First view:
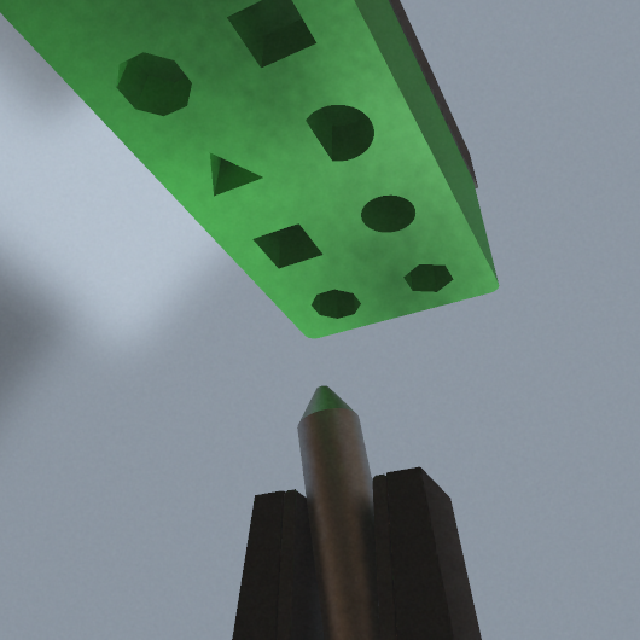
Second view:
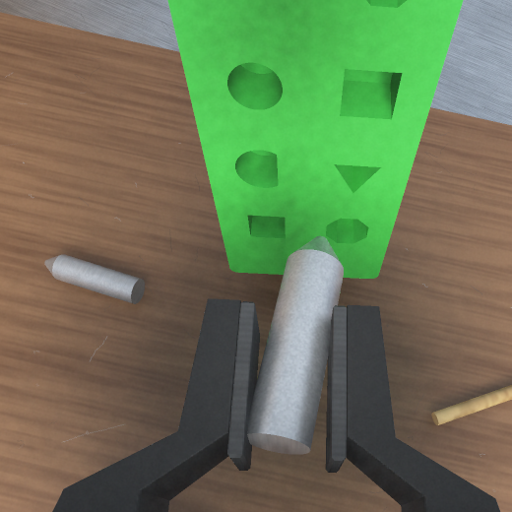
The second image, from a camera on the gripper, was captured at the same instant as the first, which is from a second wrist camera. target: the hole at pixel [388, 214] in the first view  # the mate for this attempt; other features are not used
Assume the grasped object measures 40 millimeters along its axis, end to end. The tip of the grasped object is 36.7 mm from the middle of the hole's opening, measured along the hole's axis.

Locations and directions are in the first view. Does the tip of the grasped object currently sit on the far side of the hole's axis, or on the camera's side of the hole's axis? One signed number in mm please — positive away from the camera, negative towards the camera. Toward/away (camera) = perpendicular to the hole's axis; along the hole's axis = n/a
5.2
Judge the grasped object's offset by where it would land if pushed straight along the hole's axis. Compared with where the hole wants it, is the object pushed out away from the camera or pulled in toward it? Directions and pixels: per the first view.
Pushed out
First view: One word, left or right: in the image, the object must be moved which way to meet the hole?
right
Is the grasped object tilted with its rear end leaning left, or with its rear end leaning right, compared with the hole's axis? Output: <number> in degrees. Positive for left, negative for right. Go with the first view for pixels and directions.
-10
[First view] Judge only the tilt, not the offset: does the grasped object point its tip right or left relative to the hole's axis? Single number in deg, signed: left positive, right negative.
10
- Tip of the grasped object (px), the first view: (322, 389)
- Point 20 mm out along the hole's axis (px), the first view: (395, 291)
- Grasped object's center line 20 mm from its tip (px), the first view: (342, 510)
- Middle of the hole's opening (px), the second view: (255, 87)
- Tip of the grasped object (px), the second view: (321, 240)
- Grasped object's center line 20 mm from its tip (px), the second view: (301, 332)
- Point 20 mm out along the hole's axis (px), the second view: (248, 162)
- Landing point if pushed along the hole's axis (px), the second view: (325, 95)
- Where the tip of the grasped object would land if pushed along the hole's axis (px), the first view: (324, 232)
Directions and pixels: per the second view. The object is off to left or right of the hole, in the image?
Right
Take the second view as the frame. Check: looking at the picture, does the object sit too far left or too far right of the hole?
Too far right
